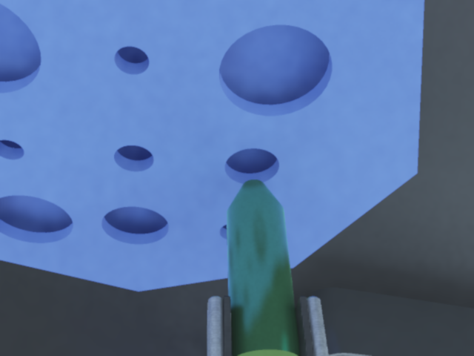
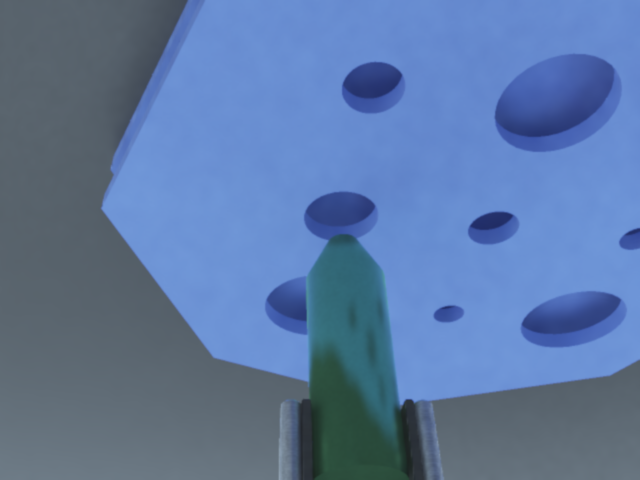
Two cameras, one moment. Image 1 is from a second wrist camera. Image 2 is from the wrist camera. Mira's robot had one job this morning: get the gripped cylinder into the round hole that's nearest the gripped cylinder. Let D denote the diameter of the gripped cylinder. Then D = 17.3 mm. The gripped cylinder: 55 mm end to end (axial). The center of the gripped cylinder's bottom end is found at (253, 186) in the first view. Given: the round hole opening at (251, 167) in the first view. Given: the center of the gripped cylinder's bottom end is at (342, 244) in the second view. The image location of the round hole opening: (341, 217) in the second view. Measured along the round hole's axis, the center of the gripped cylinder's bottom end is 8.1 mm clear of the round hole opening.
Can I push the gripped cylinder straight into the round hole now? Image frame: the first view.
Yes. It's lined up and straight, so guide it straight in.
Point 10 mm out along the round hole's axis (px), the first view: (253, 191)
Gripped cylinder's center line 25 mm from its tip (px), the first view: (258, 255)
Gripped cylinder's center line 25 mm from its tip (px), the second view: (349, 338)
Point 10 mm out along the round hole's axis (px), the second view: (343, 250)
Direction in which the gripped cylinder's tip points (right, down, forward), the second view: [-0.03, -0.77, 0.64]
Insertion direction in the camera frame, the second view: [-0.03, -0.77, 0.64]
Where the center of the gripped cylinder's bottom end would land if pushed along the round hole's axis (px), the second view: (340, 217)
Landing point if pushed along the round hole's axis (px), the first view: (252, 167)
